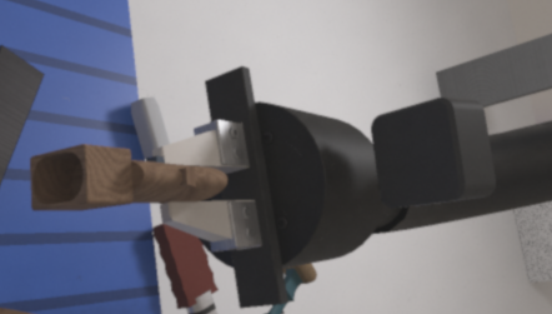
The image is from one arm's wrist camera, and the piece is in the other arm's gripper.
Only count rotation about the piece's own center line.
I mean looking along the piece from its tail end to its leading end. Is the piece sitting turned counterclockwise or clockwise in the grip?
Counterclockwise
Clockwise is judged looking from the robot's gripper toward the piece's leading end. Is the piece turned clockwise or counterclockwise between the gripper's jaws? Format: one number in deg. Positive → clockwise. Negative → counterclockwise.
-5
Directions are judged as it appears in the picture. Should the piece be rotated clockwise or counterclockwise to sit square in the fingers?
Counterclockwise
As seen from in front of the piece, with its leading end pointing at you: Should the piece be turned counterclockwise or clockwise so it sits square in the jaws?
Counterclockwise
